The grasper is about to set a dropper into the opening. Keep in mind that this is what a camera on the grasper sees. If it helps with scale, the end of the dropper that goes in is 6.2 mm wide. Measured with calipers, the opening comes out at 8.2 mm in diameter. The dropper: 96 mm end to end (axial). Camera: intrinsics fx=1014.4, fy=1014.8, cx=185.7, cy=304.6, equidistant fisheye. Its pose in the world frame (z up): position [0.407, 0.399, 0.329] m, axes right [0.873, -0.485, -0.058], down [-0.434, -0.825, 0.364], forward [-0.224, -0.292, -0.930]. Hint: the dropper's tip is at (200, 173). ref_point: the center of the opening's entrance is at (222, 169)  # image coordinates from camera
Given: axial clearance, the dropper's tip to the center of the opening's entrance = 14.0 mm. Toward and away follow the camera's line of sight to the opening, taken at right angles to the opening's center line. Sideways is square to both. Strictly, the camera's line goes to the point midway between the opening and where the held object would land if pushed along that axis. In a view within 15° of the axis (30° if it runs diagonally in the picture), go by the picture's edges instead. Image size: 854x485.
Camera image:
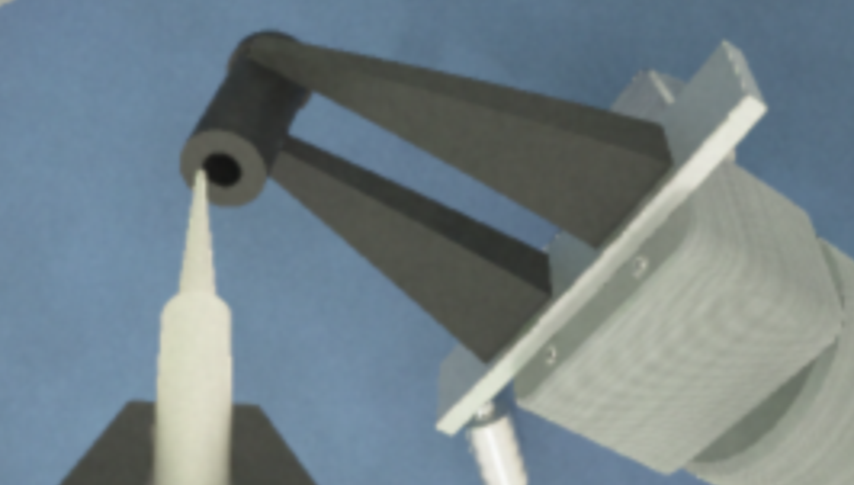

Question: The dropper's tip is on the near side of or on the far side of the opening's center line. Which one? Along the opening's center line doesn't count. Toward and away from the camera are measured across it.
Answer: Near side

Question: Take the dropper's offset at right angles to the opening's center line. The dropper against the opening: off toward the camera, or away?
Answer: toward the camera

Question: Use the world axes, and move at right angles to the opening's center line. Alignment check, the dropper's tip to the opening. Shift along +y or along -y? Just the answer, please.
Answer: -y

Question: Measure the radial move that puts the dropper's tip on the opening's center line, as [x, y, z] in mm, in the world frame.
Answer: [-3.4, -6.6, -2.5]

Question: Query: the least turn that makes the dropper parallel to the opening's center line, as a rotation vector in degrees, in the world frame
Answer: [-7, -13, -5]

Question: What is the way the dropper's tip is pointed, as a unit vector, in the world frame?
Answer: [0.13, 0.28, -0.95]

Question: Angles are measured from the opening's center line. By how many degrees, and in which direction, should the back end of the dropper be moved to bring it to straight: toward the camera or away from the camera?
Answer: 7°, away from the camera

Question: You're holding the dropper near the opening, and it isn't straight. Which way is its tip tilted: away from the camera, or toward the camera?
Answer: away

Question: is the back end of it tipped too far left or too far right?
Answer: right

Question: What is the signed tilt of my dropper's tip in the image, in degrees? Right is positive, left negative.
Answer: -14°

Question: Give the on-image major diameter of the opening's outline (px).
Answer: 41 px

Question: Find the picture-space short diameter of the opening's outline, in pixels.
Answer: 33 px

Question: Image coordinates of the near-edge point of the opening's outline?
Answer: (230, 155)

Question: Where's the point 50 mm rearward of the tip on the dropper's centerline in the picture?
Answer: (195, 357)

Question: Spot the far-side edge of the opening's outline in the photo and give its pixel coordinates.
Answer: (214, 184)

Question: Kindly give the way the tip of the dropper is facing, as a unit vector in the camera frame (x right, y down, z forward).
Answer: [0.03, -0.63, 0.77]

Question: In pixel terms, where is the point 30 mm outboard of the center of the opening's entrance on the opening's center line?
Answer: (176, 258)

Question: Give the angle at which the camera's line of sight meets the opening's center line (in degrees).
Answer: 36°

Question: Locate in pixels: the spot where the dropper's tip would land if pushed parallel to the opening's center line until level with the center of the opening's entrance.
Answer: (221, 135)

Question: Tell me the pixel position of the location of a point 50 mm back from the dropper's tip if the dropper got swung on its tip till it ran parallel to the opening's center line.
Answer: (103, 351)

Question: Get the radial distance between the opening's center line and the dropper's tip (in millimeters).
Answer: 7.9 mm
